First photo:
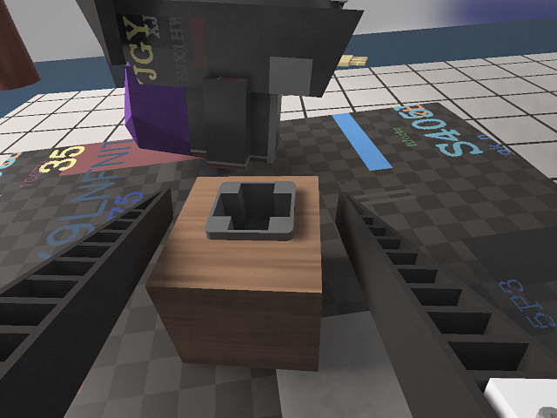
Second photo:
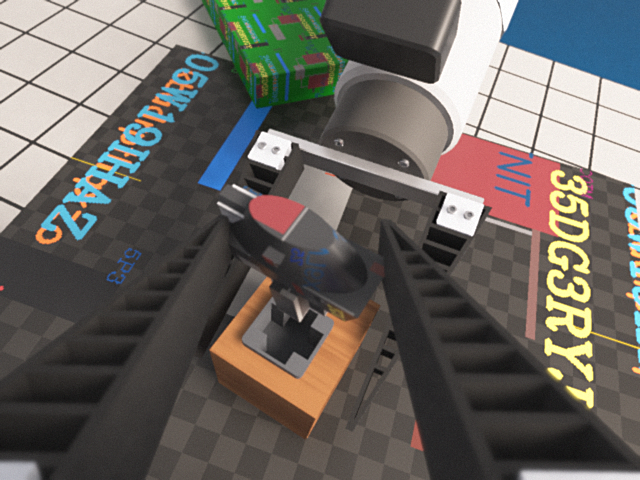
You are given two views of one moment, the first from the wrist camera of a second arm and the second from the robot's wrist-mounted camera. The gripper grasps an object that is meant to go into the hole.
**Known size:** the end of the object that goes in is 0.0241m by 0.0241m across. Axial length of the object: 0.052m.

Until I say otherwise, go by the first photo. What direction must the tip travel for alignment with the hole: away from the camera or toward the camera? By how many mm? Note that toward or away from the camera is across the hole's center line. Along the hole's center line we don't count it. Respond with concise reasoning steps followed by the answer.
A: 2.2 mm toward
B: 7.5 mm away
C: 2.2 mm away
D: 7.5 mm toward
The first photo: tip at [236, 153], hole at [253, 204]
The second photo: tip at [306, 291], hole at [289, 330]
Let g be the gap along the axis, d the offset away from the first photo's camera, and s the offset to the right in the first photo
s ≈ -3.2 mm
In the first photo it looks 15.7 mm out along the axis: 0.8 g + 0.61 d + 0.01 s = 15.7
In the second photo it looks 15.7 mm out along the axis: 0.38 g - 0.9 d + 0.2 s = 15.7
Solving: g = 25.3 mm, d = -7.5 mm
Answer: B
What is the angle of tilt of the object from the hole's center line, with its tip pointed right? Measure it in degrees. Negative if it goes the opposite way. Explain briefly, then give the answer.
Tip at [236, 153]
30 mm back along its center line: [235, 38]
If it were straight, that would be at [219, 41]
The difference has a component of 16.8 px right
At about 4.1 px/mm, that's 16.8 / 4.1 = 4.1 mm
Its top leans asin(4.1 / 30) = 8° that way, so its tip points left
Answer: -8
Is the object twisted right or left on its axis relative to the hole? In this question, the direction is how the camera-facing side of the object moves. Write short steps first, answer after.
Across its tip, its midline runs from [198, 149] to [274, 156]
Matched to the hole, that would run from [198, 150] to [274, 156]
So it's rolled about 2° left
Answer: Left
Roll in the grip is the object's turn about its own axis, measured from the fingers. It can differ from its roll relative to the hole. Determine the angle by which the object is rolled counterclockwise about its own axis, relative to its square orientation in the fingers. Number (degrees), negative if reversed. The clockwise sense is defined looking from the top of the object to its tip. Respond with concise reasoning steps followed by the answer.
Across its tip, its midline runs from [198, 149] to [274, 156]
Square in the fingers, that would run from [197, 157] to [271, 149]
So it's rolled about 32° clockwise
Answer: -32
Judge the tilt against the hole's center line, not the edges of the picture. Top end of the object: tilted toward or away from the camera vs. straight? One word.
away
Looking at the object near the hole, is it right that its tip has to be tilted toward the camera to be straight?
No
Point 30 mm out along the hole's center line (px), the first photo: [243, 127]
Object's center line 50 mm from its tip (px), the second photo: [291, 224]
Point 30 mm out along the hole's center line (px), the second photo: [293, 299]
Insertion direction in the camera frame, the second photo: [-0.11, 0.54, 0.83]
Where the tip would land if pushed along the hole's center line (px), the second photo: [301, 318]
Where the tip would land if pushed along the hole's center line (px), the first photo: [246, 218]
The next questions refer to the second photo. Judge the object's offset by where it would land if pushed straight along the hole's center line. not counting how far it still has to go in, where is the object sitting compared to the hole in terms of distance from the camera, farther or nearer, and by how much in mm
farther, 6.6 mm
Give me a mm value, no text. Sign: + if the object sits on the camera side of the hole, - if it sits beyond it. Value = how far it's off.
-6.6
